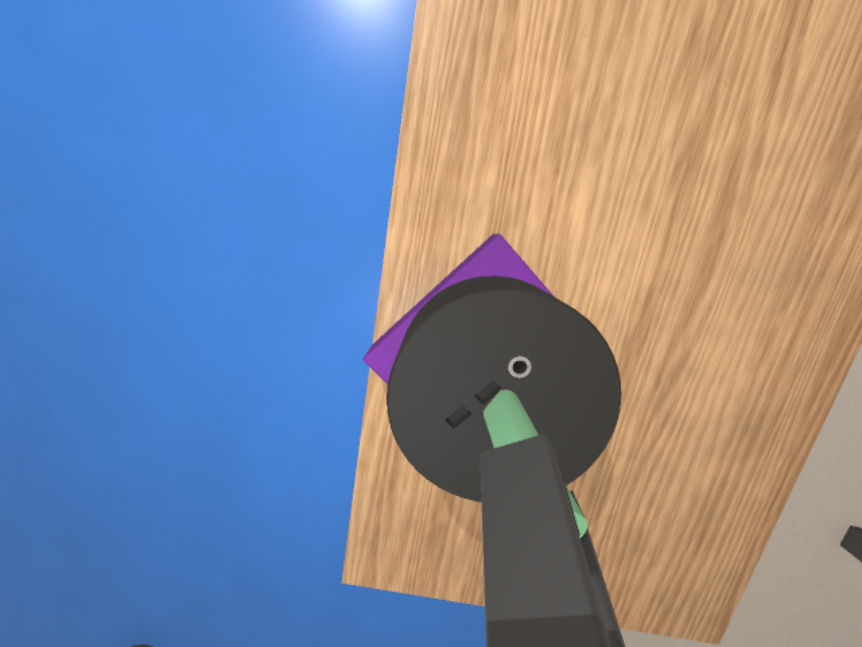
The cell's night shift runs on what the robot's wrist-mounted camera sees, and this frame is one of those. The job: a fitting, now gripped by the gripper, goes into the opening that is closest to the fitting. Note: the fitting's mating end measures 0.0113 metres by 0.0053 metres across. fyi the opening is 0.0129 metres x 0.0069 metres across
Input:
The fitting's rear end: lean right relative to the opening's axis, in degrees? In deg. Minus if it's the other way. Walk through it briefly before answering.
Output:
Leading end at (497, 400)
30 mm back along its center line: (514, 439)
If it were straight, that would be at (508, 436)
The difference has a component of 4.9 px right
At about 2.66 px/mm, that's 4.9 / 2.66 = 1.8 mm
Its rear end leans asin(1.8 / 30) = 3° that way, so its leading end points left
=> 3
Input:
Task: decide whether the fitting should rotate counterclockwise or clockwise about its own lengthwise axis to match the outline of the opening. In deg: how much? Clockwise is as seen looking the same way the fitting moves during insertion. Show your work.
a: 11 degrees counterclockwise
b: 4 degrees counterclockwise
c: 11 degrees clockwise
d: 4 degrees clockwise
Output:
Across its leading end, its midline runs from (490, 409) to (505, 392)
Matched to the opening, that would run from (489, 407) to (506, 393)
So it's rolled about 11° counterclockwise
=> c
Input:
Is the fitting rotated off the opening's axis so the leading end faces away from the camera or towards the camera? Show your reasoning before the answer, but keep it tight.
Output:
Leading end at (497, 400)
30 mm back along its center line: (514, 439)
If it were straight, that would be at (508, 436)
The difference has a component of 4.5 px away from the camera
At about 2.36 px/mm, that's 4.5 / 2.36 = 1.9 mm
Its rear end leans asin(1.9 / 30) = 4° that way, so its leading end points towards the camera
=> towards
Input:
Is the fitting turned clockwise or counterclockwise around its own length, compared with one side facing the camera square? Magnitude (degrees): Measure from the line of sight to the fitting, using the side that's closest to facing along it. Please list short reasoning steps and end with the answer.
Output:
Across its leading end, its midline runs from (490, 409) to (505, 392)
Square to the camera, that would run from (487, 405) to (508, 396)
So it's rolled about 30° counterclockwise
=> counterclockwise, 30 degrees
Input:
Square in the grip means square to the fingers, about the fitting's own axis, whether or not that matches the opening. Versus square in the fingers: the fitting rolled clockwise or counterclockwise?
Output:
counterclockwise
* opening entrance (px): (488, 392)
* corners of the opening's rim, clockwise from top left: (473, 395), (493, 379), (502, 389), (483, 405)
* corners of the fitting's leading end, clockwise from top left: (500, 389), (509, 394), (494, 412), (486, 406)
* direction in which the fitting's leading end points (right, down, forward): [-0.04, -0.28, 0.96]
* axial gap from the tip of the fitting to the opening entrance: 12.2 mm
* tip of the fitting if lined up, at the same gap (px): (491, 404)
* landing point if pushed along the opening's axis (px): (494, 389)
